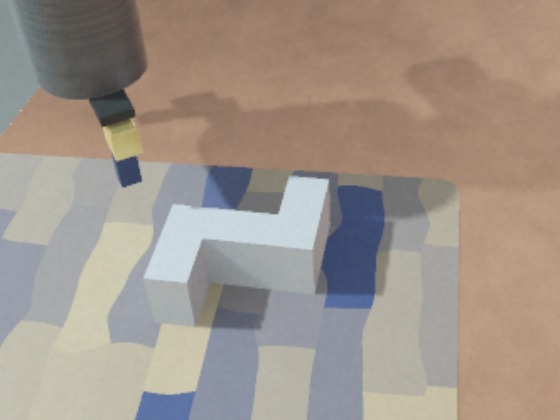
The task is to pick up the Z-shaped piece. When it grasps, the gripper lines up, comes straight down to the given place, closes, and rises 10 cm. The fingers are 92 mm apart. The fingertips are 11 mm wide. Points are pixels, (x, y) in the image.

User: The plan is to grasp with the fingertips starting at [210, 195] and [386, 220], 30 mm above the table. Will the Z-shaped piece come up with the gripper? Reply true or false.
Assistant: true
